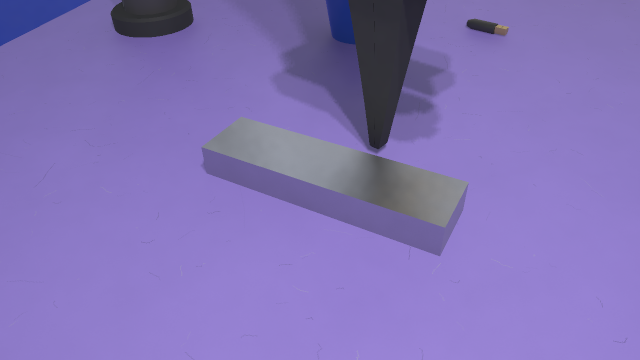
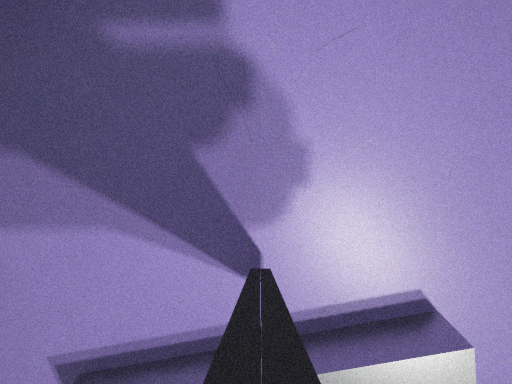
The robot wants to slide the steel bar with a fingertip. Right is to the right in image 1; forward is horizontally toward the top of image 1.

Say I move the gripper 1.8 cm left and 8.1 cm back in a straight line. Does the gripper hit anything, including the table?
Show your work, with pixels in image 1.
Path of the gripper's tip: (378, 145) to (361, 221)
Height above the table: 0.6 cm to 0.6 cm
After 2.8 cm, a finger hits the steel bar at (376, 155).
Answer: Yes.
